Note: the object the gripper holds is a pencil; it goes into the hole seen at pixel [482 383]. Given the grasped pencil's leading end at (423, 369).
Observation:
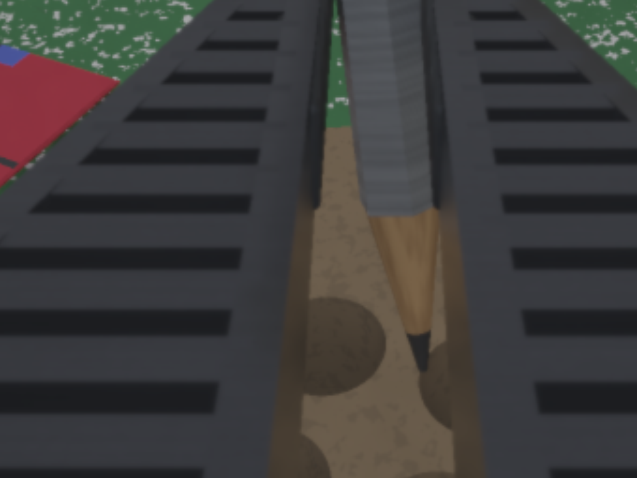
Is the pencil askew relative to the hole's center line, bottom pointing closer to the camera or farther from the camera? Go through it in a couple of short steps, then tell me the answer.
If it were straight, the pencil would be seen about 43° from end-on
It's seen about 63° from end-on
Its tail end leans 63 - 43 = 20° farther from the camera, so its bottom points closer to the camera
=> closer
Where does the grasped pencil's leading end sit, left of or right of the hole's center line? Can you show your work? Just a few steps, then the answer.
Bottom at (423, 369), hole at (482, 383)
Gap along the axis ≈ 1.9 mm
Pushed straight in, it lands at (423, 382)
Its miss has a component of 59.6 px left
Scale that way ≈ 8.63 px/mm
Offset = 59.6 / 8.63 = 6.9 mm
=> left
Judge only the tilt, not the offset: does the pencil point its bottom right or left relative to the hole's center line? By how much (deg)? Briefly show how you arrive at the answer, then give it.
Bottom at (423, 369)
30 mm back along its center line: (392, 113)
If it were straight, that would be at (422, 156)
The difference has a component of 34.2 px left
At about 8.98 px/mm, that's 34.2 / 8.98 = 3.8 mm
Its tail end leans asin(3.8 / 30) = 7° that way, so its bottom points right
=> right, 7 degrees
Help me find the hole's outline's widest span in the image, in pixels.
129 px
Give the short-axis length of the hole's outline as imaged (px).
106 px
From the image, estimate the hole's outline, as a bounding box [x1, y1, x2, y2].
[419, 332, 546, 439]
